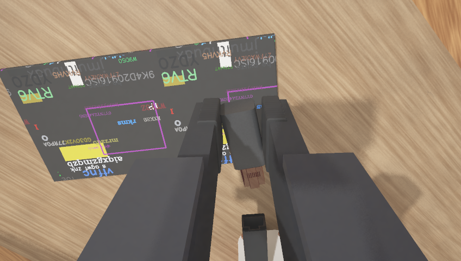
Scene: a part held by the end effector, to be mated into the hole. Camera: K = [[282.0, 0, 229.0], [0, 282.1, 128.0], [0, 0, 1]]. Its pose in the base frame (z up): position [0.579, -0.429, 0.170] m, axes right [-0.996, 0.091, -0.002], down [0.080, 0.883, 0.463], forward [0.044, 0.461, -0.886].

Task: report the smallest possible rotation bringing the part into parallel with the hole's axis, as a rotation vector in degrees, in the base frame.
[3, 0, -7]
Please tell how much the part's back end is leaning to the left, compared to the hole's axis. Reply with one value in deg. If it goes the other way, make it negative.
7.3
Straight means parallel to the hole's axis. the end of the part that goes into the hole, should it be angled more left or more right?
left
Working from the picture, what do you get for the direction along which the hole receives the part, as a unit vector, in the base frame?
[0.00, 1.00, 0.00]
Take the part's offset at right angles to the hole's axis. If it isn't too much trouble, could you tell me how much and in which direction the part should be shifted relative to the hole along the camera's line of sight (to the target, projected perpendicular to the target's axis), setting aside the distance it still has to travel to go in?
2 mm toward the camera
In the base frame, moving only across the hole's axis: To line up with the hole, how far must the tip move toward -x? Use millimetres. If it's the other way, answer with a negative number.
-2
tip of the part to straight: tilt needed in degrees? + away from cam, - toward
-3.7°
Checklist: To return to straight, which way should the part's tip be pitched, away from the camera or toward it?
The tip should be pitched 3.7° toward the camera.
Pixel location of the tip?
(254, 181)
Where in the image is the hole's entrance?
(253, 221)
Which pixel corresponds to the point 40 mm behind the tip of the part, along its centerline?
(240, 122)
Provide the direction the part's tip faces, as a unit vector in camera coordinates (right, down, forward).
[0.22, 0.84, 0.50]
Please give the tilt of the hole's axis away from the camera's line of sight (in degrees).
43.9 degrees
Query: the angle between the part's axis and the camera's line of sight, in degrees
48.2 degrees
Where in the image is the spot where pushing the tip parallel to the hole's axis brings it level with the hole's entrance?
(256, 218)
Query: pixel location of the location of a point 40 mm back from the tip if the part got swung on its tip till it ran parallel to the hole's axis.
(250, 118)
